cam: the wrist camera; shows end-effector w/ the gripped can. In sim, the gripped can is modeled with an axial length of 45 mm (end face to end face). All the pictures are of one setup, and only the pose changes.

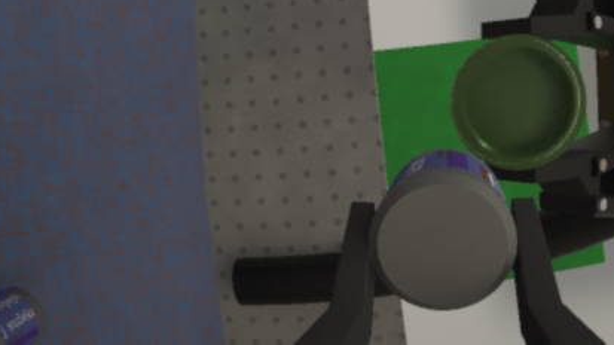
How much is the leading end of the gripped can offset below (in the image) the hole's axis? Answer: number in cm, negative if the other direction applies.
+2.5

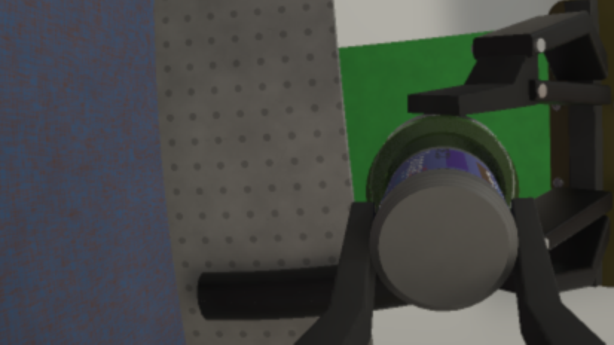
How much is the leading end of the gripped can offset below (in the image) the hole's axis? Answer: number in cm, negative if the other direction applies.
0.0

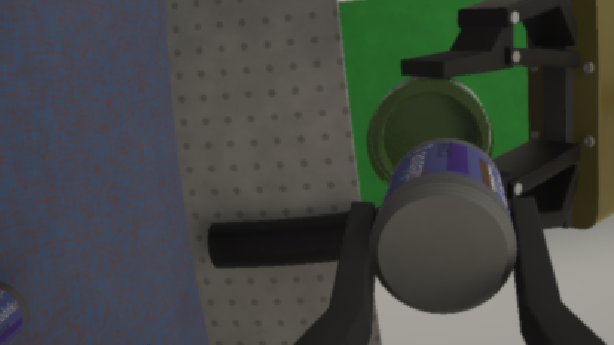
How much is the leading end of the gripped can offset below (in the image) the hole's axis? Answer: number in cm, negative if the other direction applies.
+0.3
